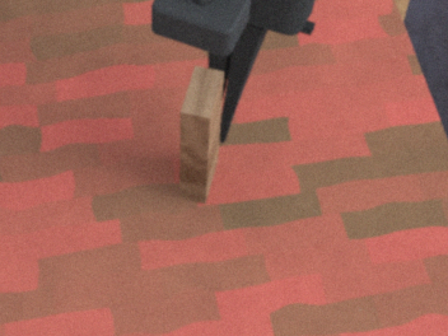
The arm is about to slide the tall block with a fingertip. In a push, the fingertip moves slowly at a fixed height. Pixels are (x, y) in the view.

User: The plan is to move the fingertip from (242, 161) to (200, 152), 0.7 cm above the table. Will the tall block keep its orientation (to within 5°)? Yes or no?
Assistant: No
